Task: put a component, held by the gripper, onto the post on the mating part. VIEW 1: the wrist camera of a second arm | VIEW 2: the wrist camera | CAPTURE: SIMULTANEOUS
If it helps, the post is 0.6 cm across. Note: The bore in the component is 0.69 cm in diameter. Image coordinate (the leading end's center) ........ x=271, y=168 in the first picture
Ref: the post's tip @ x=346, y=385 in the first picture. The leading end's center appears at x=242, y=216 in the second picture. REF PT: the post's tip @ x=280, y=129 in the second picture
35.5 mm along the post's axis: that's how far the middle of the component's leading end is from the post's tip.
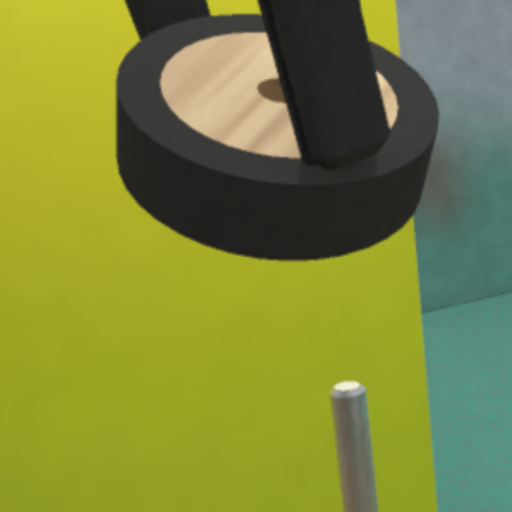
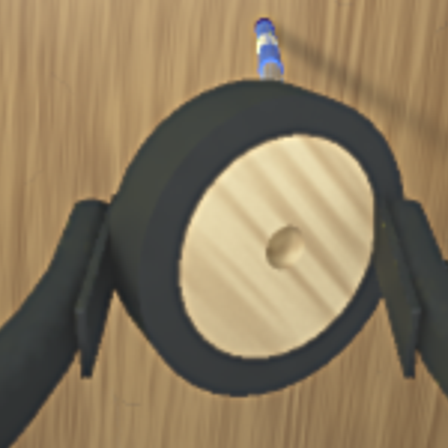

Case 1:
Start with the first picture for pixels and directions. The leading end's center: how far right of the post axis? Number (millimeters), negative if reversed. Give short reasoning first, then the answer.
Leading end at x=271, y=168, post at x=346, y=385
Gap along the axis ≈ 35.5 mm
Pushed straight on, it lands at x=298, y=382
Its miss has a component of 47.9 px left
Scale that way ≈ 6.04 px/mm
Offset = 47.9 / 6.04 = 7.9 mm
Answer: -7.9
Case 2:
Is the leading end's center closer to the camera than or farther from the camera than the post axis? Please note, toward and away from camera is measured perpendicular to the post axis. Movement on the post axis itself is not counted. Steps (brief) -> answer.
The first picture: leading end at x=271, y=168, post at x=346, y=385
The second picture: leading end at x=242, y=216, post at x=280, y=129
Let g be the gap along the axis, d the offset away from the first picture's camera, and s the offset to the right in the first picture
s ≈ -7.9 mm
In the first picture it looks 35.0 mm out along the axis: 0.95 g + 0.32 d + 0.01 s = 35.0
In the second picture it looks -8.6 mm across the axis (right is positive): -0.81 d + 0.59 s = -8.6
Solving: g = 35.3 mm, d = 4.9 mm
Answer: farther
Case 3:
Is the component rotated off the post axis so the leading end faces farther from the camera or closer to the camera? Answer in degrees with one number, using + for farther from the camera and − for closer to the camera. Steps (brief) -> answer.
If it were straight, the component would be seen about 83° from end-on
It's seen about 57° from end-on
Its back end leans 83 - 57 = 26° closer to the camera, so its leading end points farther from the camera
Answer: 26
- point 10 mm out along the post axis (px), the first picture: x=340, y=326
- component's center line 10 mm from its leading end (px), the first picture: x=278, y=111
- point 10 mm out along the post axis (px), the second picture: x=282, y=143
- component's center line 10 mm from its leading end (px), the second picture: x=273, y=239
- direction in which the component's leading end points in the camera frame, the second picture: [-0.50, -0.15, 0.85]
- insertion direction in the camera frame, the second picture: [0.00, -0.17, 0.99]
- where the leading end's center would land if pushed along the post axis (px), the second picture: x=243, y=151
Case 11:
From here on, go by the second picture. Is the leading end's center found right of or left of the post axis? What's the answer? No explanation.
left
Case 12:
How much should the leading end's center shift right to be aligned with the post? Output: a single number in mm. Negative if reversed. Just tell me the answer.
8.2
